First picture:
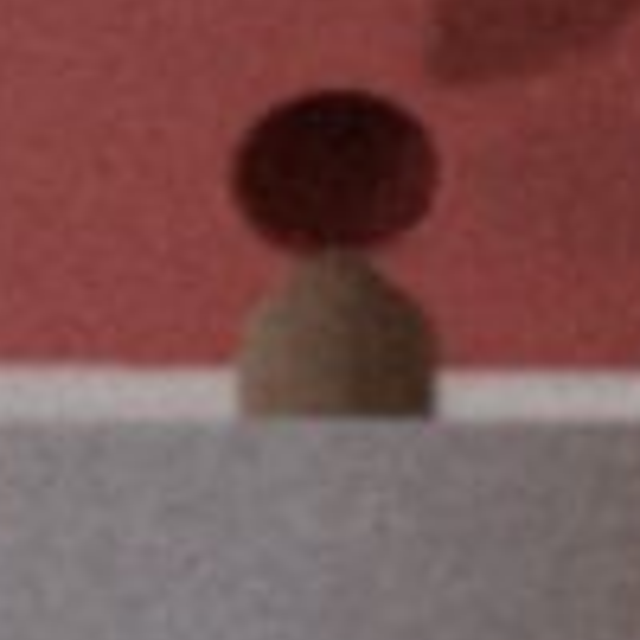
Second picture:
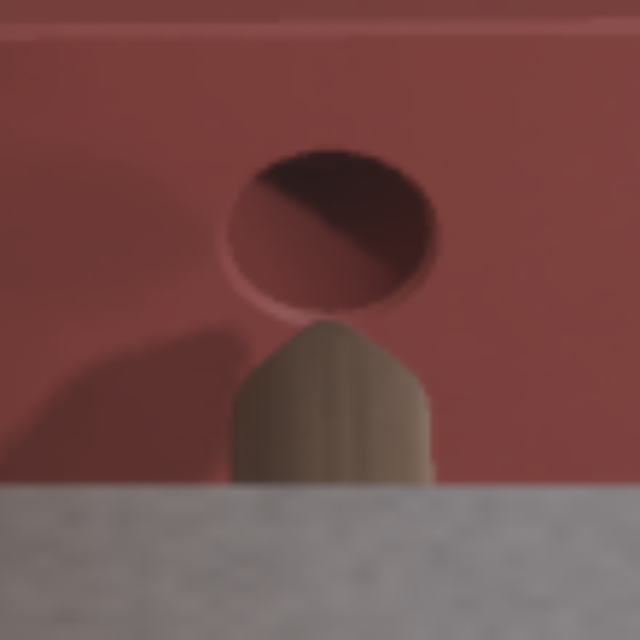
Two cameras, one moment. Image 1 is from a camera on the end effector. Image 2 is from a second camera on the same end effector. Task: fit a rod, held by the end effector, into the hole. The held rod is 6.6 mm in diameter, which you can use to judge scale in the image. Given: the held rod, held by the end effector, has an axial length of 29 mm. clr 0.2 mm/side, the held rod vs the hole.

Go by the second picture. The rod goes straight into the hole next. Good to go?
Yes. It's lined up and straight, so slide it straight in.
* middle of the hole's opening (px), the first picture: (340, 178)
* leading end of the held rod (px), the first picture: (340, 274)
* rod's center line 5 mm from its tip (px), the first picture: (338, 370)
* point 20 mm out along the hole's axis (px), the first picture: (332, 567)
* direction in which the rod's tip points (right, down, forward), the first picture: [0.02, -0.55, 0.83]
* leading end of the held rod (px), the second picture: (328, 343)
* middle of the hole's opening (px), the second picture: (328, 239)
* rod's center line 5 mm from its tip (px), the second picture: (330, 437)
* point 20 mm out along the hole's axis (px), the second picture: (336, 624)
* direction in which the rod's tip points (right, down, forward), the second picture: [-0.02, -0.55, 0.84]
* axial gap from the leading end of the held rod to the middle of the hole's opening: 5.6 mm
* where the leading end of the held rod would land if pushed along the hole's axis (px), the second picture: (326, 243)
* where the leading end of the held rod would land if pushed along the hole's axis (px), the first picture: (342, 174)
